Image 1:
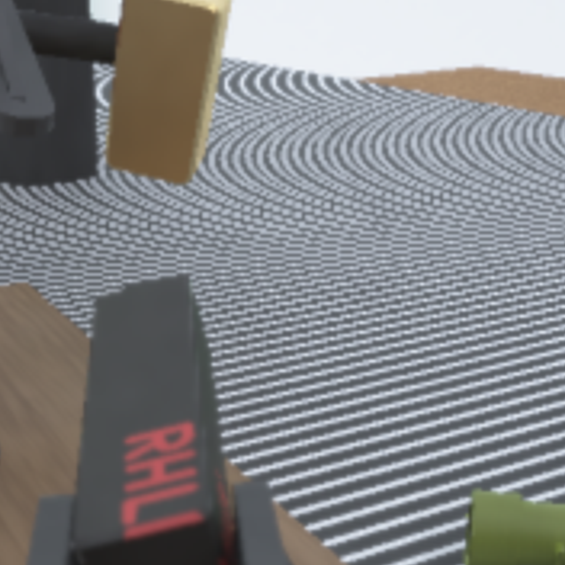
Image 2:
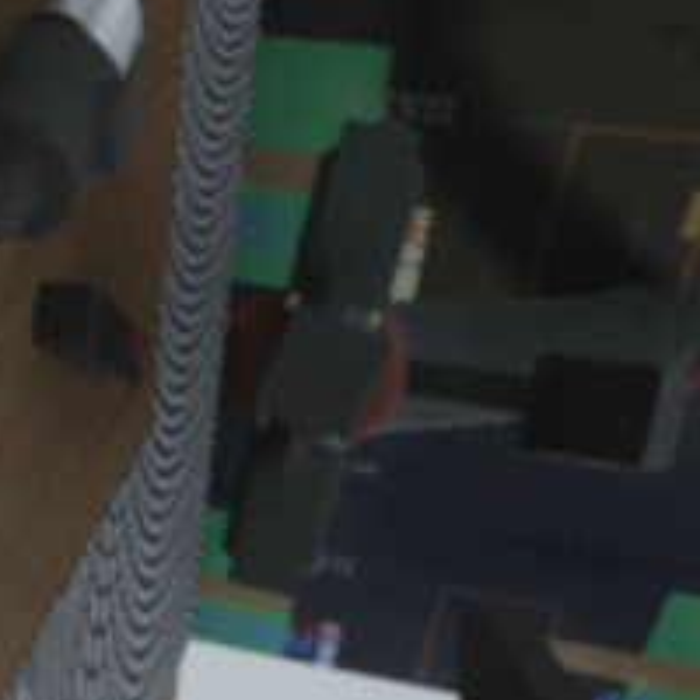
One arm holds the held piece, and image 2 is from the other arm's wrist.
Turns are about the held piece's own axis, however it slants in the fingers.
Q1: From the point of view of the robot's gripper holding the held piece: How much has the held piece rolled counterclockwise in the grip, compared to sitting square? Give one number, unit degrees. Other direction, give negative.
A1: 12
